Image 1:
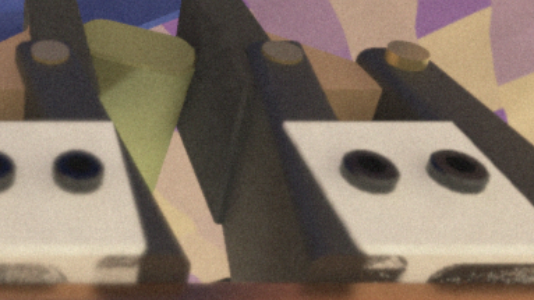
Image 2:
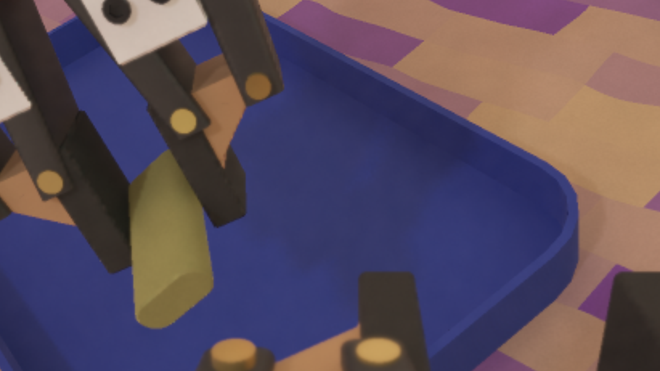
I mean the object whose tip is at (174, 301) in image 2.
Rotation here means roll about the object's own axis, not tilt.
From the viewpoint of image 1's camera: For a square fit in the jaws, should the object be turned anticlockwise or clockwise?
anticlockwise

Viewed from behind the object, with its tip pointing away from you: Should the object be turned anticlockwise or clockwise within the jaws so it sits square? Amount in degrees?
anticlockwise, 19.7°

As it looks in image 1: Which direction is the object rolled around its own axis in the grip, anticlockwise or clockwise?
clockwise

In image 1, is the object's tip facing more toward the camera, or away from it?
away
